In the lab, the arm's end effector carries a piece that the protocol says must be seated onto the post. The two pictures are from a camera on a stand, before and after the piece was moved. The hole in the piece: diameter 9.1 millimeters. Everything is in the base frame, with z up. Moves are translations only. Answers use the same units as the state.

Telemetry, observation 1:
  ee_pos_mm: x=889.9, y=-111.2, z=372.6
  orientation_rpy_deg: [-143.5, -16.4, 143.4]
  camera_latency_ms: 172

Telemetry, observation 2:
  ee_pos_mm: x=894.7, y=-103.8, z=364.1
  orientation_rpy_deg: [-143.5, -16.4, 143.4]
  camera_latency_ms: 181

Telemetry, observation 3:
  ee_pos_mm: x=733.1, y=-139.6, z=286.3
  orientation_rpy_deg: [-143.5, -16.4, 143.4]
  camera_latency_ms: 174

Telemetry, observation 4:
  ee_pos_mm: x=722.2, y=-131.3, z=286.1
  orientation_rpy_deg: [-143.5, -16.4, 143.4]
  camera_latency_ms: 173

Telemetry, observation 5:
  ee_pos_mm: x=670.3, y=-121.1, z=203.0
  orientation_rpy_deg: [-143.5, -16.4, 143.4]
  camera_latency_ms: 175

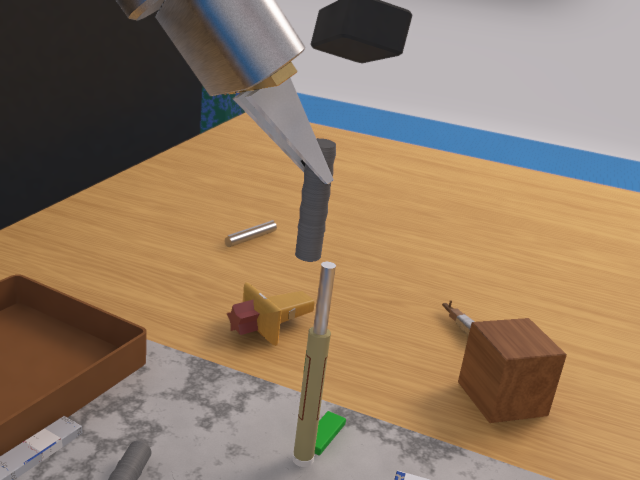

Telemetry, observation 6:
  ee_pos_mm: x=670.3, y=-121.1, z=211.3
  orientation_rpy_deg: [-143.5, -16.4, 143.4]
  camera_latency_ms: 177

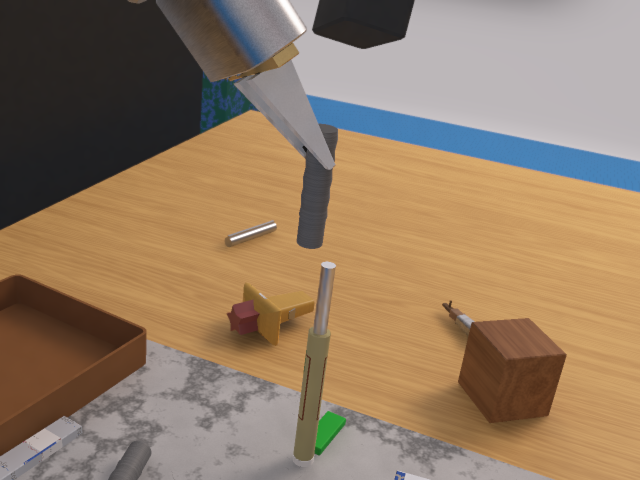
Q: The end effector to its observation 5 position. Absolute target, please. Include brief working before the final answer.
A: Now at x=670.3, y=-121.1, z=211.3
Move by x=0.0, y=0.0, z=-8.3
x: 670.3 + 0.0 = 670.3
y: -121.1 + 0.0 = -121.1
z: 211.3 - 8.3 = 203.0
Final answer: x=670.3, y=-121.1, z=203.0
